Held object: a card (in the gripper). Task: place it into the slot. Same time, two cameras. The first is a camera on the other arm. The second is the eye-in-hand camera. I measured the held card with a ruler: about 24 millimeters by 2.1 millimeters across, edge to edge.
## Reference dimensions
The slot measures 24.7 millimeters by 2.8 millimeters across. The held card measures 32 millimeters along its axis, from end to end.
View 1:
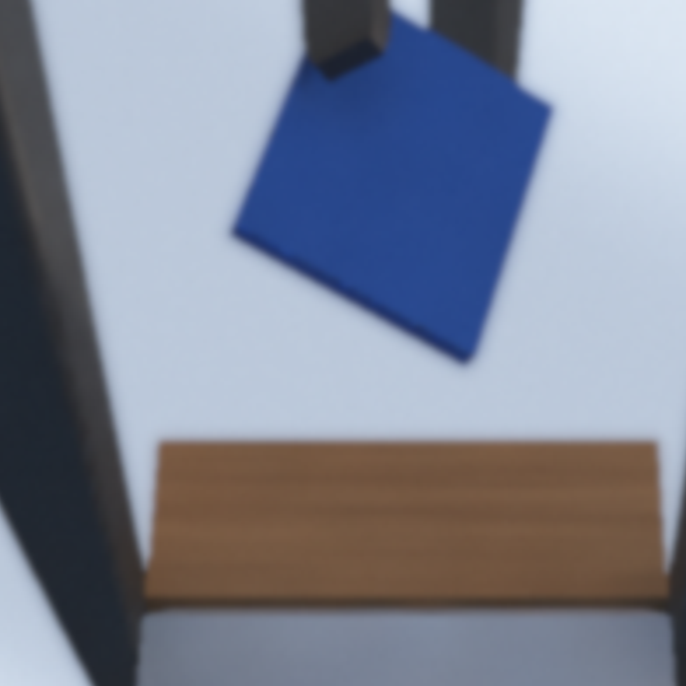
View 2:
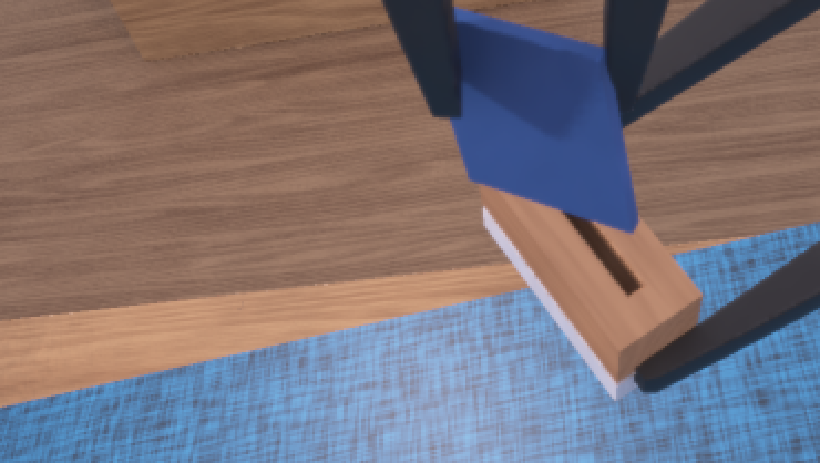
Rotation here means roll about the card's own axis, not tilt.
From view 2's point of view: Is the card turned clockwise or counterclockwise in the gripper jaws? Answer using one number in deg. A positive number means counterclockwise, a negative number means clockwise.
-29
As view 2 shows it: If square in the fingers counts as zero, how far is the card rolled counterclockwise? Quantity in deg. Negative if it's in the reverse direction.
-29
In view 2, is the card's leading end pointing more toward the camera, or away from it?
Away
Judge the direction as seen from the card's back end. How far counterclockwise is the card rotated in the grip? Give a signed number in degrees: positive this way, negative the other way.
-29
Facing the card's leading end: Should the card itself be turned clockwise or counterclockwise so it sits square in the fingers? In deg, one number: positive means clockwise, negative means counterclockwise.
29
